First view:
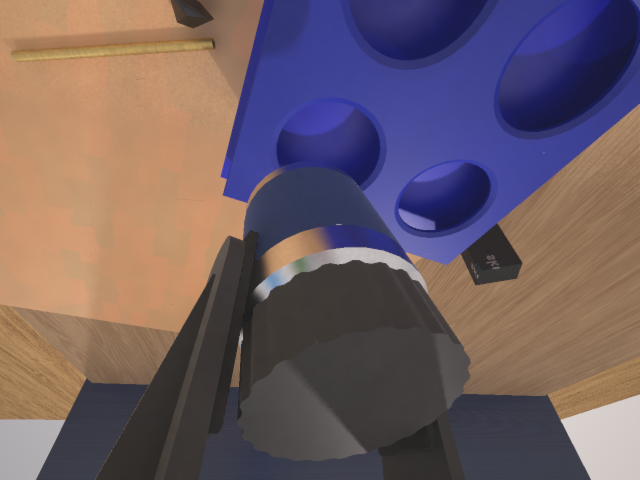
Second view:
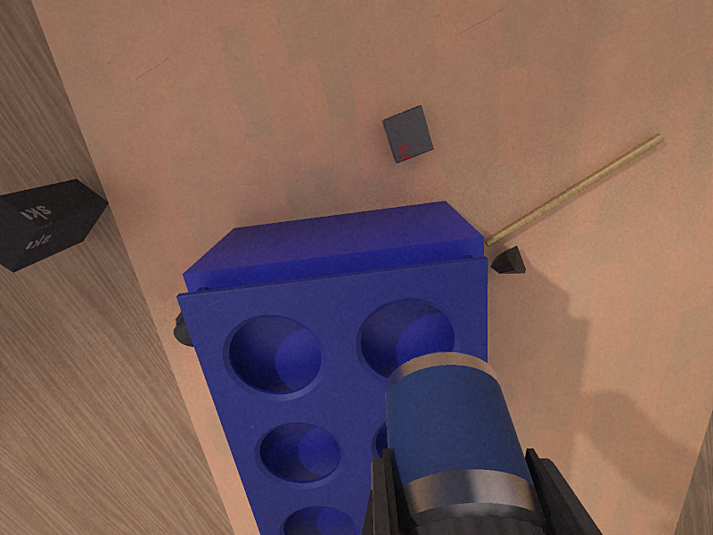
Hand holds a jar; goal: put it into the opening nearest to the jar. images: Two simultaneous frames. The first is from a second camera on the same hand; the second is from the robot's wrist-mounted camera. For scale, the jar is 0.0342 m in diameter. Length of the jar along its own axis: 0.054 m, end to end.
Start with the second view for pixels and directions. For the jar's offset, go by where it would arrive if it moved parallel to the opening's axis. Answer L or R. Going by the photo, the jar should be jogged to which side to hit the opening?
L
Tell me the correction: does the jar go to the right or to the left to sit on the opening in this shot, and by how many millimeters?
To the left, 7 millimeters
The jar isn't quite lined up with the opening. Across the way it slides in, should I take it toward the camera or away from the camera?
away
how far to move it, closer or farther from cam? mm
farther, 4 mm
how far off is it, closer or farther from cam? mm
closer, 4 mm
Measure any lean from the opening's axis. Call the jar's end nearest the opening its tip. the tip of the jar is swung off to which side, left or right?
right
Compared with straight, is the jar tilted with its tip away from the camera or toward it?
It's tilted with its tip toward the camera.
